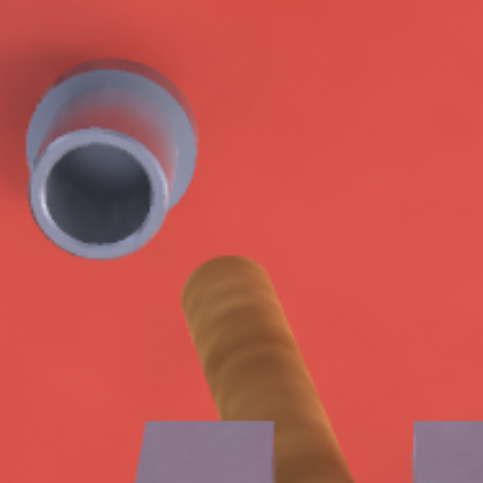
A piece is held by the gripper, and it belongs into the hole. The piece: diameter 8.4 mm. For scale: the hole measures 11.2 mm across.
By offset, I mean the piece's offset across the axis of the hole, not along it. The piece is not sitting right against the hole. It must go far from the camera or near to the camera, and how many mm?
Far from the camera, by 6 mm.

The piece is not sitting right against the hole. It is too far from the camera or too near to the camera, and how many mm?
Too near to the camera, by 6 mm.

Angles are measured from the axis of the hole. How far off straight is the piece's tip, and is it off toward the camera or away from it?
5.6°, toward the camera

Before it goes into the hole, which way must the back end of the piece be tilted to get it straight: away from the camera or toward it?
The back end must be tilted 5.6° toward the camera.

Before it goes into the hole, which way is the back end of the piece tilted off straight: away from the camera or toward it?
The back end is tilted 5.6° away from the camera.

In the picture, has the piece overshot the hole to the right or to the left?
It has overshot to the right.

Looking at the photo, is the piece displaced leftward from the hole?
No

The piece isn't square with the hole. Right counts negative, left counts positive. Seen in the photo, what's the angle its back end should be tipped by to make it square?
15.4°

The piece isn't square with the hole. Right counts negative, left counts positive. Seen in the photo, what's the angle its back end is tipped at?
-15.4°
